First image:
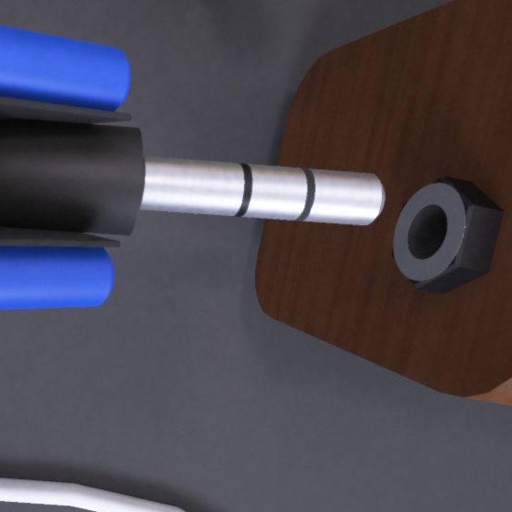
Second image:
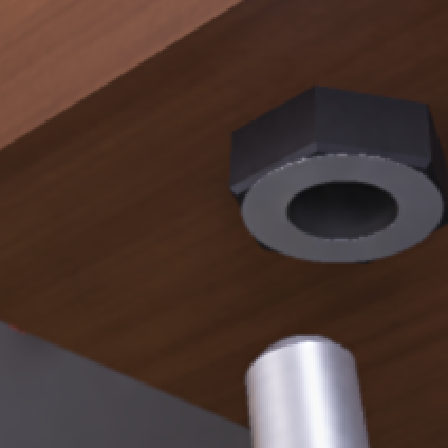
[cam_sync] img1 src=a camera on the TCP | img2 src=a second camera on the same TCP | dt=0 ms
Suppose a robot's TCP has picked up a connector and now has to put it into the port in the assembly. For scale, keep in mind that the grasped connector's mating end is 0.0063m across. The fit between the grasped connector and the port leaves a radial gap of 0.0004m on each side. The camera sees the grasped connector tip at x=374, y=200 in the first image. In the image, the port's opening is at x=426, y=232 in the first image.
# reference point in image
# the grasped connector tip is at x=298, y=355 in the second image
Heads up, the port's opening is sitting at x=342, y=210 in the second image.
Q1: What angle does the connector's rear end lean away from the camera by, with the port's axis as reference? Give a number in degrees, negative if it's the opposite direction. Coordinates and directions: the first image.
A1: 3
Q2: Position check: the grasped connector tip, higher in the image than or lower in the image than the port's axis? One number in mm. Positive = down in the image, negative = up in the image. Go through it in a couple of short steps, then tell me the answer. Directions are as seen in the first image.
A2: Tip at x=374, y=200, port at x=426, y=232
Gap along the axis ≈ 8.8 mm
Pushed straight in, it lands at x=439, y=213
Its miss has a component of 20.7 px up in the image
Scale that way ≈ 8.13 px/mm
Offset = 20.7 / 8.13 = 2.5 mm
So: -2.5
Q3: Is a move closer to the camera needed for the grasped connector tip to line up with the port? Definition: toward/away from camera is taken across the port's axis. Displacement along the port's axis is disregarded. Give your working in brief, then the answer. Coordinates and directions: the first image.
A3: The first image: tip at x=374, y=200, port at x=426, y=232
The second image: tip at x=298, y=355, port at x=342, y=210
Let g be the gap along the axis, d the offset away from the first image's camera, and s the offset downward in the first image
s ≈ -2.5 mm
In the first image it looks 6.4 mm out along the axis: 0.8 g + 0.59 d + 0.01 s = 6.4
In the second image it looks -2.8 mm across the axis (right is positive): 0.6 d + 0.8 s = -2.8
Solving: g = 9.0 mm, d = -1.3 mm
So: No
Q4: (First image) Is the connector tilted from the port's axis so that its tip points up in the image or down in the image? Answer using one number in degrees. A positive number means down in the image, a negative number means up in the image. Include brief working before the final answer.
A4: Tip at x=374, y=200
30 mm back along its center line: x=132, y=182
If it were straight, that would be at x=139, y=150
The difference has a component of 32.4 px down in the image
At about 8.64 px/mm, that's 32.4 / 8.64 = 3.7 mm
Its rear end leans asin(3.7 / 30) = 7° that way, so its tip points up in the image
So: -7
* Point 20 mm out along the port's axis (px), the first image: x=280, y=202
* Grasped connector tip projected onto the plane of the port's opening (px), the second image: x=298, y=216
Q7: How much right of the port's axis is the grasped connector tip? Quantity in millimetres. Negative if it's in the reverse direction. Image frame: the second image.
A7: -2.8
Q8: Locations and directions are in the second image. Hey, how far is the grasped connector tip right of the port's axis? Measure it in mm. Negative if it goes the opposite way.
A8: -2.8
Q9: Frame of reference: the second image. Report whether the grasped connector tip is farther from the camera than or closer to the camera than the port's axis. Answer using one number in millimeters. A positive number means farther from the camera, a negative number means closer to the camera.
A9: 0.6
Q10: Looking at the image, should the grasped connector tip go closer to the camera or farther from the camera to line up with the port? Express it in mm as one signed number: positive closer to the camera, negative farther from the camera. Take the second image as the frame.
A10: 0.6
